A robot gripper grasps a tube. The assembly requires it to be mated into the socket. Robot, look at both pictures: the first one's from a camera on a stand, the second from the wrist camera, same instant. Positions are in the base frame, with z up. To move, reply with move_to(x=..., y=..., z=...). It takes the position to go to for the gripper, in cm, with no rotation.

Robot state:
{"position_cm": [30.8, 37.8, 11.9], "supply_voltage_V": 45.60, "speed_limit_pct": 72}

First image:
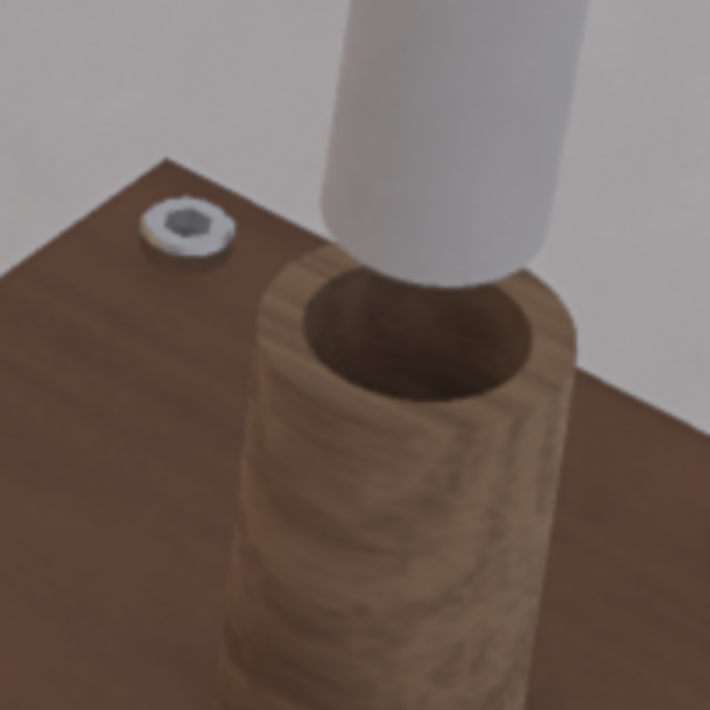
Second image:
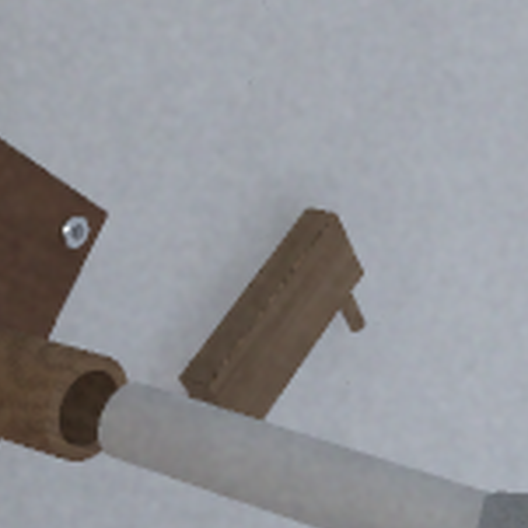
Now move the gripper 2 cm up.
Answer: move_to(x=30.8, y=37.8, z=13.9)
